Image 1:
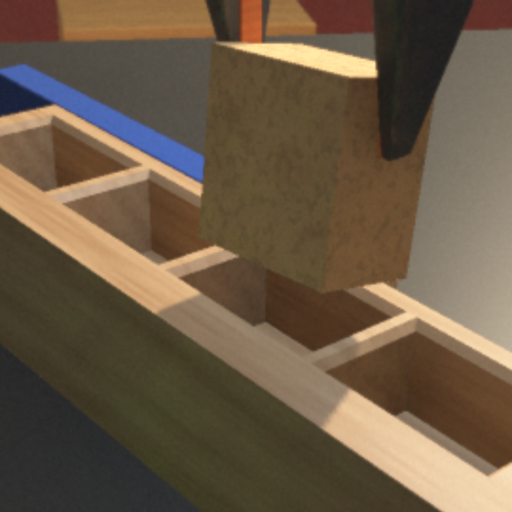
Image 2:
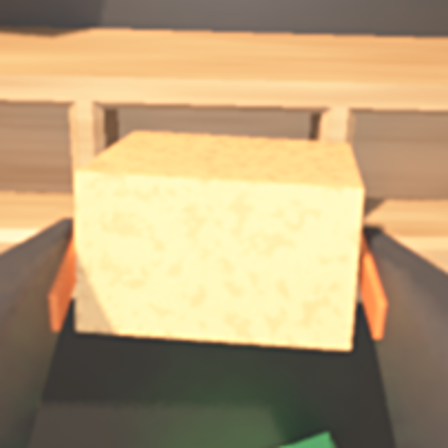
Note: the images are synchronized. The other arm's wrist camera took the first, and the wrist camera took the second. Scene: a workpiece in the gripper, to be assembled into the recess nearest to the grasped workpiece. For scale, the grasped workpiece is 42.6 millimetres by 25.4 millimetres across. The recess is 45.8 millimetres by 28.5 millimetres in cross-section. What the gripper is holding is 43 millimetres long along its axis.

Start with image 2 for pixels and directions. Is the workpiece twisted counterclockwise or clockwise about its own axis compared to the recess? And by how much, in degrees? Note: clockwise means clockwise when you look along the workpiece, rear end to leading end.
1° clockwise
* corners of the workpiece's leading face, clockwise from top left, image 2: (135, 131), (349, 143), (339, 265), (133, 252)
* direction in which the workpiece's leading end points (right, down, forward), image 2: [0.07, -0.25, 0.97]
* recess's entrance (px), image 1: (283, 290)

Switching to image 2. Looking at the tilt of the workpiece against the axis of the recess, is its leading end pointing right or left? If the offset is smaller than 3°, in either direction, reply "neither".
right

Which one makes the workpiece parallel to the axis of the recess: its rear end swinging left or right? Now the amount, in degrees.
6° right
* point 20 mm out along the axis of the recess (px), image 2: (209, 215)
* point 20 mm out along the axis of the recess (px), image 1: (286, 210)
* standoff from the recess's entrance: 10.7 mm
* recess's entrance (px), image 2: (212, 177)
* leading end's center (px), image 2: (238, 199)
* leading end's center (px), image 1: (299, 258)
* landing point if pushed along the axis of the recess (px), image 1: (297, 300)
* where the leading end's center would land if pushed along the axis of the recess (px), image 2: (238, 179)

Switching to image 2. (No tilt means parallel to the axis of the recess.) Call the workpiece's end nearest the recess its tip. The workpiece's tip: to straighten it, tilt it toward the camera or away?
Toward, by 10°.

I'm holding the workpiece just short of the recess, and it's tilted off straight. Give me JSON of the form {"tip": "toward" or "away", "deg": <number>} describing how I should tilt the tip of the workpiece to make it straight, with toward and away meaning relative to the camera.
{"tip": "toward", "deg": 10}
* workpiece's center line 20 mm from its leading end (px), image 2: (229, 224)
